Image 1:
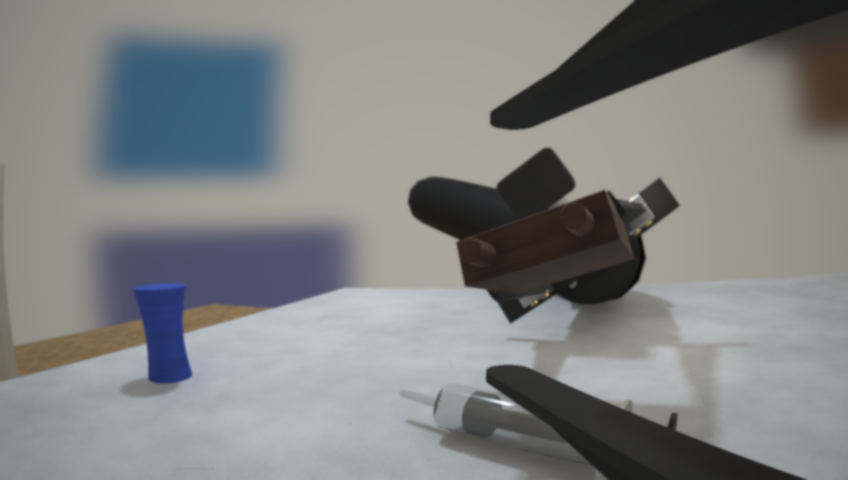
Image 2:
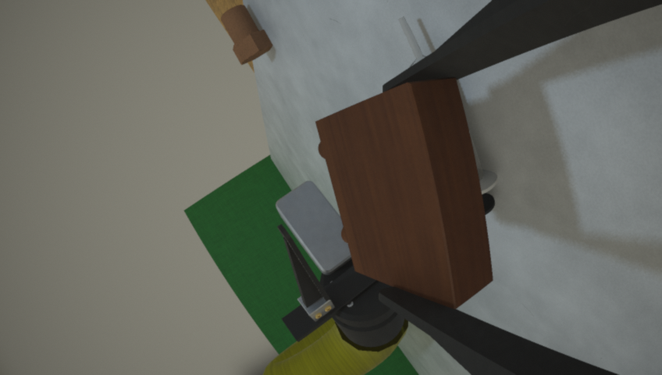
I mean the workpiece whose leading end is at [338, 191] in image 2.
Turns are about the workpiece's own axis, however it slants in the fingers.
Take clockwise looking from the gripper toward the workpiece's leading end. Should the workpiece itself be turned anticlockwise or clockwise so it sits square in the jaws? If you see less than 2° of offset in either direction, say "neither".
clockwise
